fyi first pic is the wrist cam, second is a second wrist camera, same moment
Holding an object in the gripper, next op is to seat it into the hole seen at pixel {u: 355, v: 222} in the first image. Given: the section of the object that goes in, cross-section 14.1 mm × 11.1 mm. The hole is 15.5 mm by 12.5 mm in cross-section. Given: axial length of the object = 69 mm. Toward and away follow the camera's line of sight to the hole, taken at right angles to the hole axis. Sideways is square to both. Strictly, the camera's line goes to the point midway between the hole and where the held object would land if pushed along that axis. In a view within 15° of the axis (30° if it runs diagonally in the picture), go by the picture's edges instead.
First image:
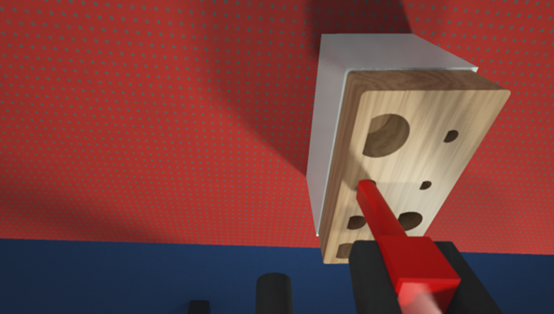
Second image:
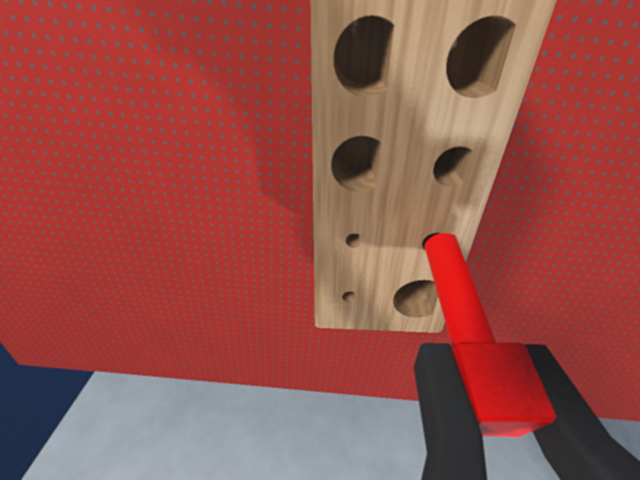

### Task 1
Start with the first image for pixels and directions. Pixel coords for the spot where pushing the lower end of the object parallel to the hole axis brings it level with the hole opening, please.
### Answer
[362, 187]
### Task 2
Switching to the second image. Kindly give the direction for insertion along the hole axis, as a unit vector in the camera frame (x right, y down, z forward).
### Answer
[0.05, -0.58, 0.81]
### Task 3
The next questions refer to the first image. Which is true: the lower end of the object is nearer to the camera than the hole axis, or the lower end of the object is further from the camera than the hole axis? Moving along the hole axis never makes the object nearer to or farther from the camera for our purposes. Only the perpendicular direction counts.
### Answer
Nearer
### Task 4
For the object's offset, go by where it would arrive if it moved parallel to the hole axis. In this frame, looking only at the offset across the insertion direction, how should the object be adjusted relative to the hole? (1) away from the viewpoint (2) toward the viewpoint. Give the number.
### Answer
1
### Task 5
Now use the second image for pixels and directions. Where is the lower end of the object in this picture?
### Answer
[441, 243]
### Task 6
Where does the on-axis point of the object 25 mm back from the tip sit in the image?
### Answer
[458, 294]
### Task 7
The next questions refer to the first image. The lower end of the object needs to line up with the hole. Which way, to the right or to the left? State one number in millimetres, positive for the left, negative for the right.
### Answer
11.8
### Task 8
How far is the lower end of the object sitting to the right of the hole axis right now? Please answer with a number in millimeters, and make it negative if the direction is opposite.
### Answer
11.8
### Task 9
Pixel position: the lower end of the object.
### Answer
[363, 189]
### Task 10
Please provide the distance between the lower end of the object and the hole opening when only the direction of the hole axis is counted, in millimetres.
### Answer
1.5
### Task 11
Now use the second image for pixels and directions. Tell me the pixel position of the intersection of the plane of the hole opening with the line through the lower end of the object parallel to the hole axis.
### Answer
[440, 241]
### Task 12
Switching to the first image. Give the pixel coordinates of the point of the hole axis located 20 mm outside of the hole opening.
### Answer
[363, 249]
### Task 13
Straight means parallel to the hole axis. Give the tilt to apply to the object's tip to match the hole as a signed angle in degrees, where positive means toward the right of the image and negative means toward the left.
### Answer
+3°
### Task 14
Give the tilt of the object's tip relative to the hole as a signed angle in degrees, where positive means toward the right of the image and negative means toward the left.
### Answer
-3°
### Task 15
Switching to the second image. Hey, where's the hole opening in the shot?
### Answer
[455, 167]
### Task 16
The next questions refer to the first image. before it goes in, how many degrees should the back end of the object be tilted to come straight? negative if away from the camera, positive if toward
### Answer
-12°
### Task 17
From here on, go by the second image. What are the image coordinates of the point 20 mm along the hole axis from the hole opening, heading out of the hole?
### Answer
[473, 192]
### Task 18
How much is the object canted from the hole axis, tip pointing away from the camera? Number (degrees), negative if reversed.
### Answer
-11
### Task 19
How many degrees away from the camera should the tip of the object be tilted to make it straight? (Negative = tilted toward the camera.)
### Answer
11°
